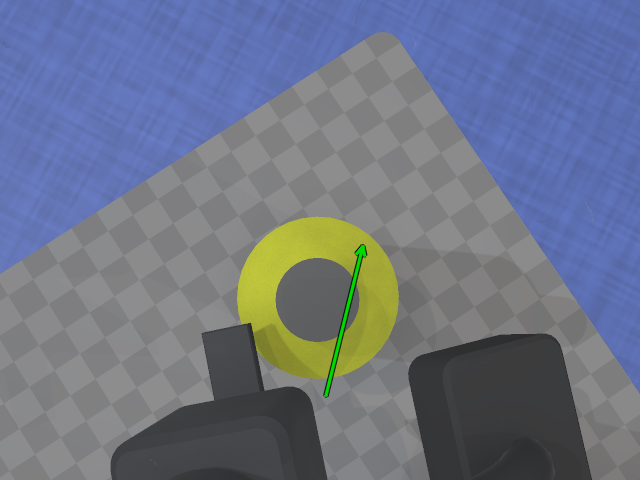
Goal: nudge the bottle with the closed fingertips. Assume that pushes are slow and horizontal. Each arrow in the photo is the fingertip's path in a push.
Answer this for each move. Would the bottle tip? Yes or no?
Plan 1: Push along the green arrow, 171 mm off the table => Yes
